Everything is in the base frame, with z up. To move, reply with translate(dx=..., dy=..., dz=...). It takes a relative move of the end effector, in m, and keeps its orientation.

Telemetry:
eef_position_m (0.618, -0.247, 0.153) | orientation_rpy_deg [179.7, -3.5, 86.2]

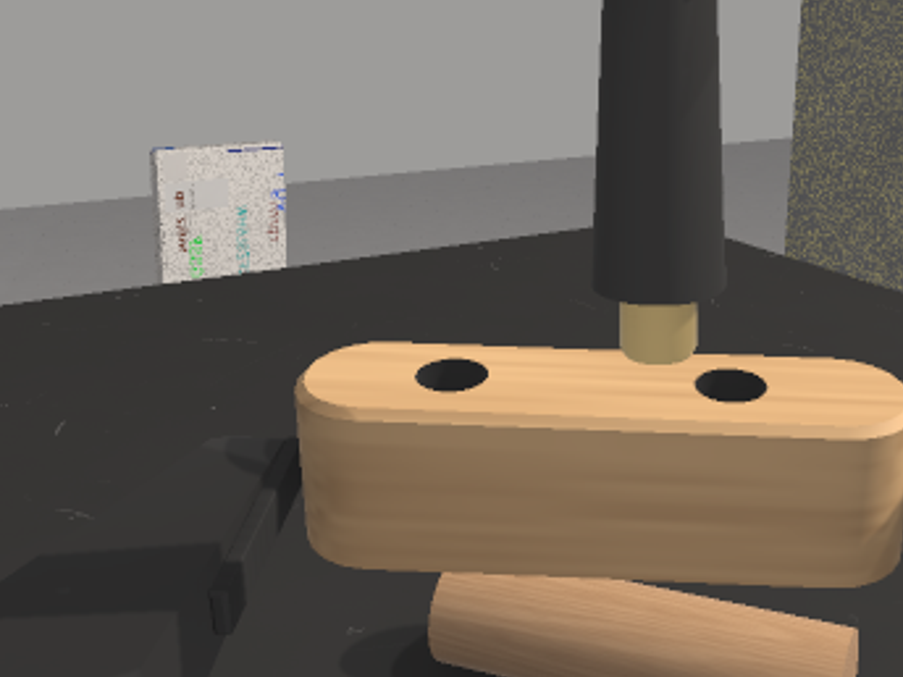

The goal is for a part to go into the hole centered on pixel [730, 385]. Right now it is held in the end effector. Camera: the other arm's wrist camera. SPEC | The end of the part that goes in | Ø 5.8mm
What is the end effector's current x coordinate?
0.618
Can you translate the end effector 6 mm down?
translate(dx=0.000, dy=0.000, dz=-0.006)
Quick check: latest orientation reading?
[179.7, -3.5, 86.2]
